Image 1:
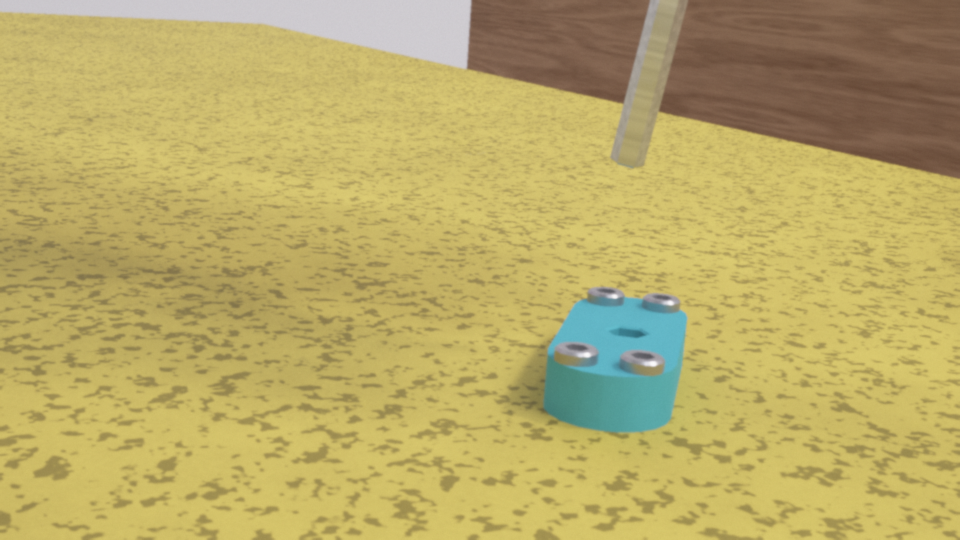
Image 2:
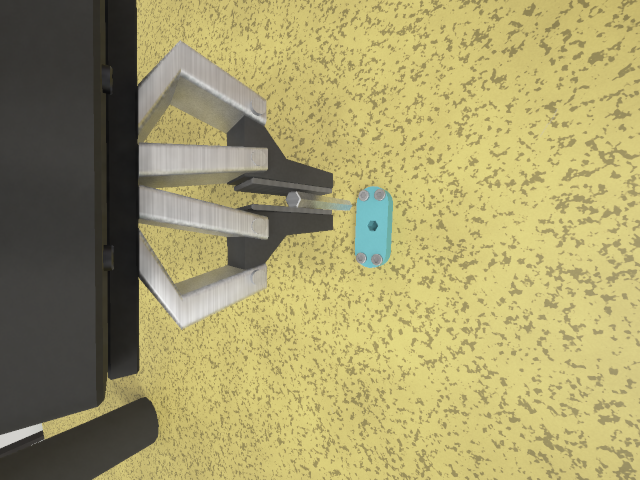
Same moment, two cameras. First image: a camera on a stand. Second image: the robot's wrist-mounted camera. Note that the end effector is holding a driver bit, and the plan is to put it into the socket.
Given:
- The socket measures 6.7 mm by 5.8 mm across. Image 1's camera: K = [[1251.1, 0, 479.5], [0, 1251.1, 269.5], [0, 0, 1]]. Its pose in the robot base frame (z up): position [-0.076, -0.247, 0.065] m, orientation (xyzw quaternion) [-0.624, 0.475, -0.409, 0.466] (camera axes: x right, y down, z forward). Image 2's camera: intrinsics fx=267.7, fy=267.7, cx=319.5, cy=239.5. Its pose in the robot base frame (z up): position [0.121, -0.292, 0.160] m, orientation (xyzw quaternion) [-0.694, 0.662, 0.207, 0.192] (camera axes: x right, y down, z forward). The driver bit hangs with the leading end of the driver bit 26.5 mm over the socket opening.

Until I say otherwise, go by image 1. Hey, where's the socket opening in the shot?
[627, 331]
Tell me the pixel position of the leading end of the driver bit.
[626, 163]
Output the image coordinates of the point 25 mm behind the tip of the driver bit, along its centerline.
[664, 17]
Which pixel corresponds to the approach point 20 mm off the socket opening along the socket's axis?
[639, 213]
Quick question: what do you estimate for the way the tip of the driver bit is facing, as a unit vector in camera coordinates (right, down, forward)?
[-0.21, 0.92, 0.32]
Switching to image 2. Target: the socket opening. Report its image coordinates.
[372, 225]
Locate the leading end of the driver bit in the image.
[347, 205]
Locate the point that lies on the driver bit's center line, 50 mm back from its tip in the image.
[303, 200]
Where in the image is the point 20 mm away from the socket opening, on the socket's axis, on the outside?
[358, 224]
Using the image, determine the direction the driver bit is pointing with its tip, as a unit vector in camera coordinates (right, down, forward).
[0.40, -0.08, 0.91]
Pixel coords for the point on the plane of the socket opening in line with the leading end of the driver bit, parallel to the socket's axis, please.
[367, 210]
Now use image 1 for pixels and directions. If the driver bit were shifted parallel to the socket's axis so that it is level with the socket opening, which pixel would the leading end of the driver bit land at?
[611, 315]
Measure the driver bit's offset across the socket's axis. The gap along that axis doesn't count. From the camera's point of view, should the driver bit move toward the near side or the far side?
Toward the near side.
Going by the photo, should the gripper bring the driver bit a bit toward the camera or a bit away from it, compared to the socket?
A bit toward the camera, 9.6 mm.
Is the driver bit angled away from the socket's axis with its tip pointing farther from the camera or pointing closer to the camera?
farther
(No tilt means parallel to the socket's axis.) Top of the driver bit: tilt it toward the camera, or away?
Away
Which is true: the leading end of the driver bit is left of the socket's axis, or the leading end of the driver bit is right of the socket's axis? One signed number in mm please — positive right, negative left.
-2.9
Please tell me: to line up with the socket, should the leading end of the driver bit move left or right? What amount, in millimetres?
right, 2.9 mm
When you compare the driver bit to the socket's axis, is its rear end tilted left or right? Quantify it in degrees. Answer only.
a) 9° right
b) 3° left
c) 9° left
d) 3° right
a
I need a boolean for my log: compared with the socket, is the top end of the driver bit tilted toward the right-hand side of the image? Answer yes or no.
yes
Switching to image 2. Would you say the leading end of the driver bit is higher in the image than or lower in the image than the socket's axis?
higher
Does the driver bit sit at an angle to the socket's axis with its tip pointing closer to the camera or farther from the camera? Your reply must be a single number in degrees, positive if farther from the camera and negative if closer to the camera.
+10
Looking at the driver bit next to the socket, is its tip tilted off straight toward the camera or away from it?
Its tip is tilted off away from the camera.
